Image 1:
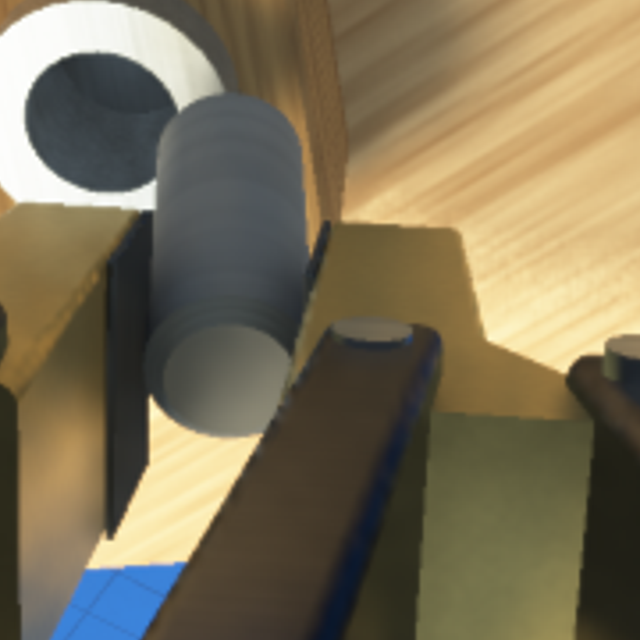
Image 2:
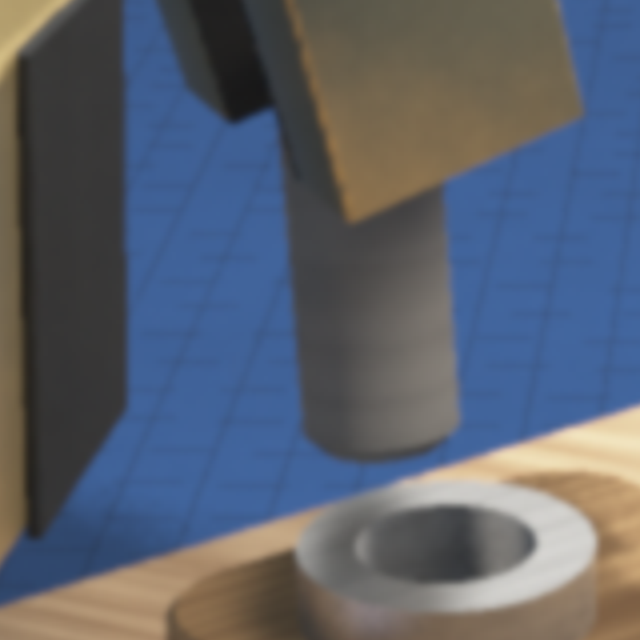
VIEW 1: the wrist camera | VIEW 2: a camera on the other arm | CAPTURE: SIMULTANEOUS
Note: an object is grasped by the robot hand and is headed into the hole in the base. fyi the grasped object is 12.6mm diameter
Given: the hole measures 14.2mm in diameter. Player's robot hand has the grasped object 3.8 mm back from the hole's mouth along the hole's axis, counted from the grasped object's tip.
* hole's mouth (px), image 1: (102, 124)
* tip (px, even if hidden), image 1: (230, 150)
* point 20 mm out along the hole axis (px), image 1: (62, 235)
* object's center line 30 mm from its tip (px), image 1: (229, 337)
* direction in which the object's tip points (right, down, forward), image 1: [-0.05, -0.57, 0.82]
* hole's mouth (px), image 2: (446, 543)
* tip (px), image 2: (382, 443)
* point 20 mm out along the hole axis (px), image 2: (440, 307)
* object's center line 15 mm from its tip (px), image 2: (369, 265)
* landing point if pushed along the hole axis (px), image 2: (384, 486)
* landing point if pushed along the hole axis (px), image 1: (234, 131)
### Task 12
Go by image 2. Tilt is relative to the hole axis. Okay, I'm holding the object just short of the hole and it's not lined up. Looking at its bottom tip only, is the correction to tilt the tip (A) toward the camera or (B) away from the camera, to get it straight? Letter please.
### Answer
B
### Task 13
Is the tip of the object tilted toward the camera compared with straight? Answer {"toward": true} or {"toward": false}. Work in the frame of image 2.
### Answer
{"toward": true}
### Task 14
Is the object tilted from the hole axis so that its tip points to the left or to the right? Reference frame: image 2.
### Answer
right
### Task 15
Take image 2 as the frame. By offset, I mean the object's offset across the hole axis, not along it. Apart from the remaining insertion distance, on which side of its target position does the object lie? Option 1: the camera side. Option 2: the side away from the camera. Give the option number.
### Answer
2
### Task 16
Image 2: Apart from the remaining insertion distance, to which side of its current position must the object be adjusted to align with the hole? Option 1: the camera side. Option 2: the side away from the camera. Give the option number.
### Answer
1
